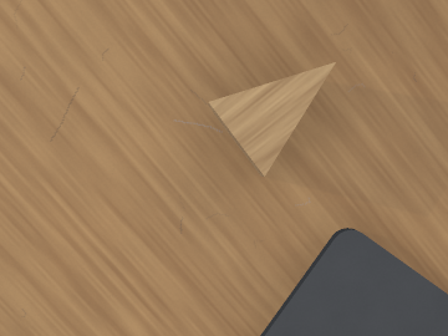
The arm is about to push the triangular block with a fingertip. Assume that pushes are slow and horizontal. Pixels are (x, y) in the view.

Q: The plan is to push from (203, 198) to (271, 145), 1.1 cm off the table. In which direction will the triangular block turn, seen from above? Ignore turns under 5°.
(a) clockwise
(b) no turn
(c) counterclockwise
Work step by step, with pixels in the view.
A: In the view, it goes mostly right.
The center of mass is at (267, 119).
The push's line passes below the center of mass.
Pushing right, below the center of mass, turns it counterclockwise.
Answer: c
